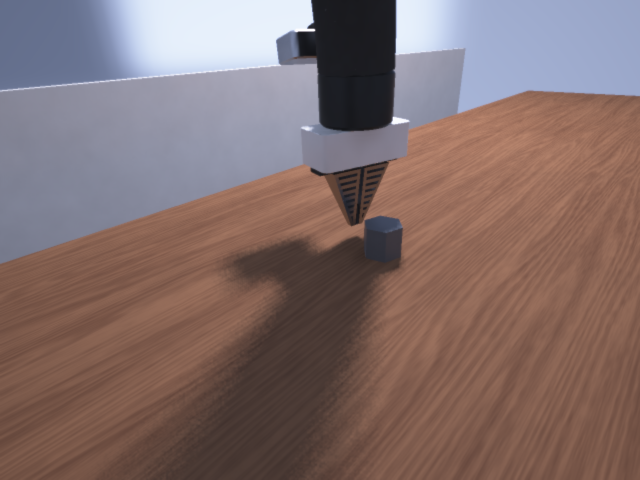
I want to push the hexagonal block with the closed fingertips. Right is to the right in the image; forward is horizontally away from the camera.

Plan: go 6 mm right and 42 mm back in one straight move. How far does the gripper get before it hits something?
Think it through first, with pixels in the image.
Path of the gripper's tip: (355, 223) to (365, 243)
Height above the table: 13 mm to 13 mm
After 25 mm, a finger hits the hexagonal block at (375, 217).
Answer: About 25 mm
